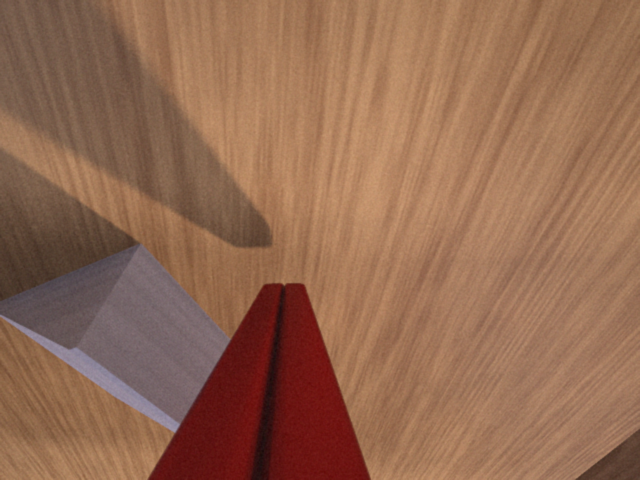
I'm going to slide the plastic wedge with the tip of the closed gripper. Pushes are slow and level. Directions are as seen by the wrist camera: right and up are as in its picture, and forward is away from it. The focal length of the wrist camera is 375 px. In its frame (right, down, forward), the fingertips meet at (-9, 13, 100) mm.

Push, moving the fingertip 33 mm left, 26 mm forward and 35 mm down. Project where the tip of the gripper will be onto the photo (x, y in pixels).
(192, 383)

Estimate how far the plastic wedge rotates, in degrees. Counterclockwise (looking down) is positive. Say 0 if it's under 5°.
-40

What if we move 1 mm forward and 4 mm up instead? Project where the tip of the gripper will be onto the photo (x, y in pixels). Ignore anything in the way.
(285, 274)

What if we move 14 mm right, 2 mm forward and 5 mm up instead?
(338, 271)

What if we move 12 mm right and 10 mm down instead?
(329, 327)
